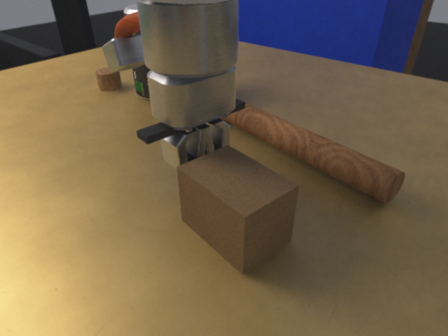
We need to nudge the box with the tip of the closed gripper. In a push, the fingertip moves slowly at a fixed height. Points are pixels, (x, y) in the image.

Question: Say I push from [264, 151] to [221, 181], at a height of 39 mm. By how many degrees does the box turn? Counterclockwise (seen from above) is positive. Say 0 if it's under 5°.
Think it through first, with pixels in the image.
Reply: In the image, it goes mostly left.
The center of mass is at [234, 204]. Projected to the push's height, it's at [235, 187].
The push's line passes above the center of mass.
Pushing left, above the center of mass, turns it counterclockwise.
Answer: 24
